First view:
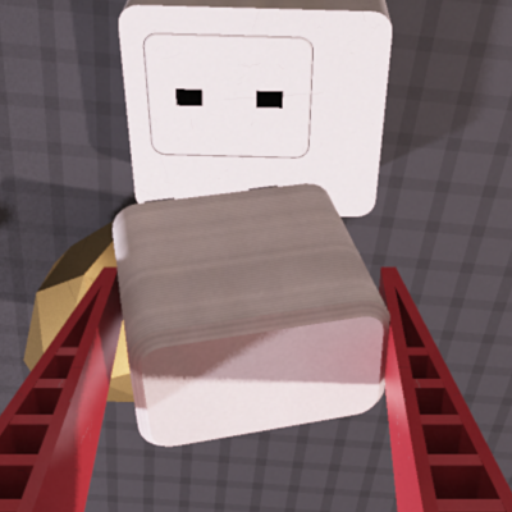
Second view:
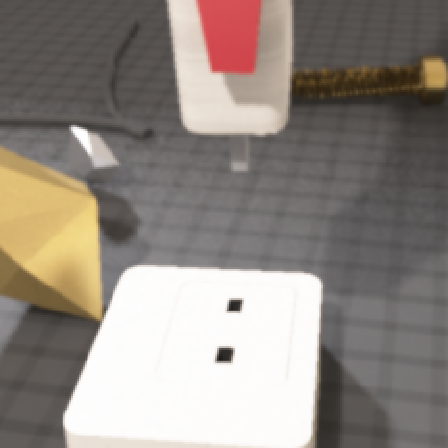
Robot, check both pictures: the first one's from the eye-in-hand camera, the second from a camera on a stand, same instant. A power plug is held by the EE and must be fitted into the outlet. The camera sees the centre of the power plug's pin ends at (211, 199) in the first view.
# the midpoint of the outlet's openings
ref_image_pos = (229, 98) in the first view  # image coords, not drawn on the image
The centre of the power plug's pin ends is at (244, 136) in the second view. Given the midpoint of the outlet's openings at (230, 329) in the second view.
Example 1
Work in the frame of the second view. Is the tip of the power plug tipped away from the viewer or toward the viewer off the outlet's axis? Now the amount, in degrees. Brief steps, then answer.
If it were straight, the power plug would be seen about 63° from end-on
It's seen about 50° from end-on
Its back end leans 63 - 50 = 13° toward the viewer, so its tip points away from the viewer
Answer: Away, 13°
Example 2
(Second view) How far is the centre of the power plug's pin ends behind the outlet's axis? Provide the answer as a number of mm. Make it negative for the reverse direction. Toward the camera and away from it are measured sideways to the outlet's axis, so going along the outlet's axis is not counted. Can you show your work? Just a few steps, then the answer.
The second view: tip at (244, 136), outlet at (230, 329)
The first view: tip at (211, 199), outlet at (229, 98)
Let g be the gap along the axis, d the offset away from the second view's camera, and s the offset to the right in the second view
s ≈ 5.9 mm
In the second view it looks 48.2 mm out along the axis: 0.79 g + 0.62 d - 0.01 s = 48.2
In the first view it looks -0.7 mm across the axis (right is positive): -0.96 d - 0.29 s = -0.7
Solving: g = 61.9 mm, d = -1.1 mm
Answer: -1.1
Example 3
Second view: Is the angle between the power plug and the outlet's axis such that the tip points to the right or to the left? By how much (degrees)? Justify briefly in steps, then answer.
Tip at (244, 136)
10 mm back along its center line: (242, 106)
If it were straight, that would be at (243, 101)
The difference has a component of 1.1 px to the left
At about 3.88 px/mm, that's 1.1 / 3.88 = 0.3 mm
Its back end leans asin(0.3 / 10) = 2° that way, so its tip points to the right
Answer: Right, 2°
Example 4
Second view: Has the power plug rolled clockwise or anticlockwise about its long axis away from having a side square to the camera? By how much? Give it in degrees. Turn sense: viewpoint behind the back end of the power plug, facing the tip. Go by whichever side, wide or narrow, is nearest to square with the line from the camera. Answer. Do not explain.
Clockwise, 7°
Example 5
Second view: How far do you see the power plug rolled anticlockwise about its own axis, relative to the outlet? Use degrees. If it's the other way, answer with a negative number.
2
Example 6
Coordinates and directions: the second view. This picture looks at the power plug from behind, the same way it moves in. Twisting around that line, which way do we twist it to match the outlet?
Clockwise.
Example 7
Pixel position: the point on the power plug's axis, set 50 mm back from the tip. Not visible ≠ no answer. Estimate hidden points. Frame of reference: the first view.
(258, 355)
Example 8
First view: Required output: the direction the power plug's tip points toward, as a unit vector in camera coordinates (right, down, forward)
[-0.23, -0.59, 0.77]
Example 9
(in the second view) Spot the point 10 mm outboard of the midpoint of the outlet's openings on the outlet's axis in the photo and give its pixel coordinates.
(228, 300)
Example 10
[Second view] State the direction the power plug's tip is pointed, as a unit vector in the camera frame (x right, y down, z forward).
[0.06, 0.83, 0.56]
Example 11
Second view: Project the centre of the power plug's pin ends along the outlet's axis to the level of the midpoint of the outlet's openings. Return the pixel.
(250, 330)
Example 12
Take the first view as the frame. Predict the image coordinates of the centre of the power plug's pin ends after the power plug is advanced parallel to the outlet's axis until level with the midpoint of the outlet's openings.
(229, 77)
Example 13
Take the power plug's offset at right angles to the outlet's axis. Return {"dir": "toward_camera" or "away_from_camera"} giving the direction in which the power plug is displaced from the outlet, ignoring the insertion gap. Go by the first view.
{"dir": "toward_camera"}
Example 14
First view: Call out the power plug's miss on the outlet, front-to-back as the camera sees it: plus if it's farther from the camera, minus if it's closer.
-6.0 mm
